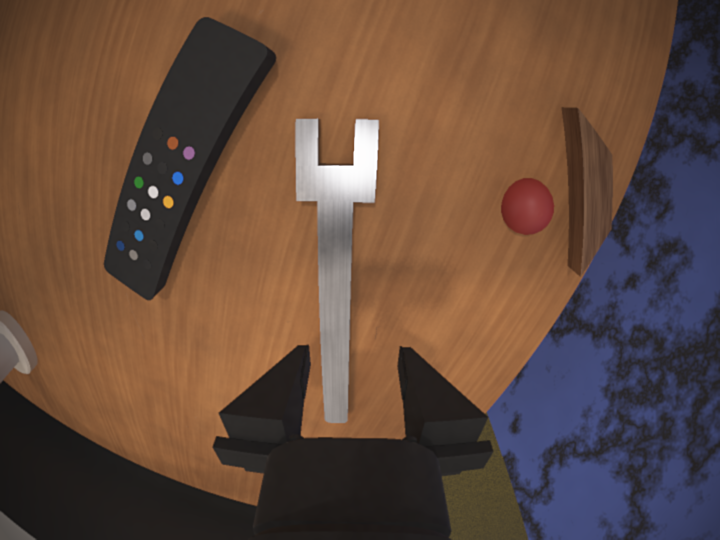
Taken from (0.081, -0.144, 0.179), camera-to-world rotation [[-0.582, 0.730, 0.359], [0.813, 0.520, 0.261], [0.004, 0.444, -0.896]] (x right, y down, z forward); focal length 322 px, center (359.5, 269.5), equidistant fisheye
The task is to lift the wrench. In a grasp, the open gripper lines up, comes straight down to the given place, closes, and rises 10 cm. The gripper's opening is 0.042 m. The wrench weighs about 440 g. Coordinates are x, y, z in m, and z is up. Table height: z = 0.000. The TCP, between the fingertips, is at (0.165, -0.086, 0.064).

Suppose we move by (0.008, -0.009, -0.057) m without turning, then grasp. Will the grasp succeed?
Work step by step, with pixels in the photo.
Open fingertips: (302, 295) and (369, 296)
Their height above the table: 0.007 m
Way in: clear.
The fingers overlap it by 0.004 m from their tips.
Width at the pads: 0.018 m
Once gripped, the pads press on it head-on.
Weight: about 440 g
Center of mass: (335, 293), 0.001 m horizontally from the middle of where it's gripped
The pads can hold that.
Answer: Yes
